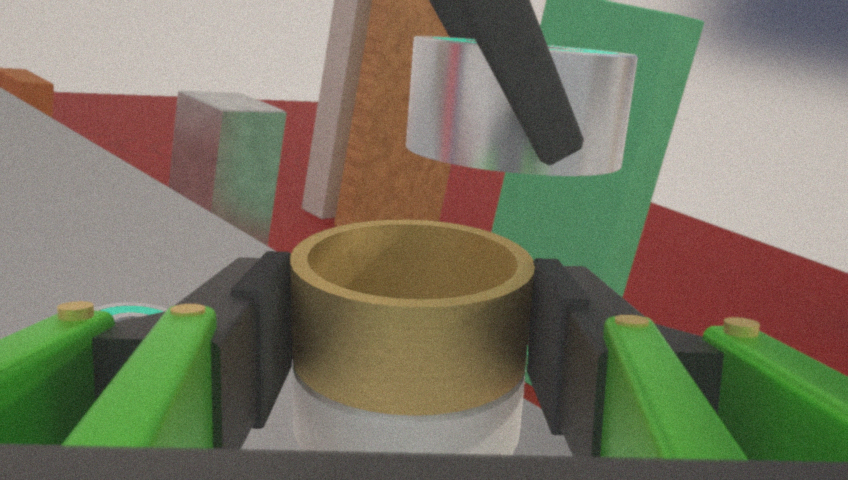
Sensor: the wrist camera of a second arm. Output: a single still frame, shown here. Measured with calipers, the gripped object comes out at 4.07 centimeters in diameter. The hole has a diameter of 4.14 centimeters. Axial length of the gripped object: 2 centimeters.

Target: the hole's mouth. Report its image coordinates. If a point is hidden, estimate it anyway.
(412, 257)
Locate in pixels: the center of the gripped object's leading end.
(512, 153)
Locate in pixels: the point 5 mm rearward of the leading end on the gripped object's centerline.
(515, 127)
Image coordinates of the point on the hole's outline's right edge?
(517, 263)
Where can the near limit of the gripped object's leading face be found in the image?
(518, 173)
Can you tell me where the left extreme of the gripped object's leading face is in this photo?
(406, 144)
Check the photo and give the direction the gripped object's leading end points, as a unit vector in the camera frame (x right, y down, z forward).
[-0.08, 0.96, 0.27]
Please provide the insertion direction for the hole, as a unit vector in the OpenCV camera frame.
[-0.04, 0.94, 0.34]
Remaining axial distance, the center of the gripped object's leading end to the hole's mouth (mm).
21 mm
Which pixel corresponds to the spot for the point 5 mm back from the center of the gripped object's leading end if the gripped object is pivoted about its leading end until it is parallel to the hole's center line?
(514, 127)
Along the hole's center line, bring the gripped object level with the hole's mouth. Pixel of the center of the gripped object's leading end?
(504, 258)
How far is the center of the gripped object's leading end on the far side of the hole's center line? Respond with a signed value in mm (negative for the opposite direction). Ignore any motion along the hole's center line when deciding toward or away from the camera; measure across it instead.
+2
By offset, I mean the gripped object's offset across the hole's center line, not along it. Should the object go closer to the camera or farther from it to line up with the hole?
Closer
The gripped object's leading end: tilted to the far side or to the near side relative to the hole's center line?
Near side
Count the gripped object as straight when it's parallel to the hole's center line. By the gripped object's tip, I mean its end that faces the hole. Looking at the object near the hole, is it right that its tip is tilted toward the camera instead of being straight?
Yes
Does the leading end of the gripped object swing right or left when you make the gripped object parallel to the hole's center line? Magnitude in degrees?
2° right
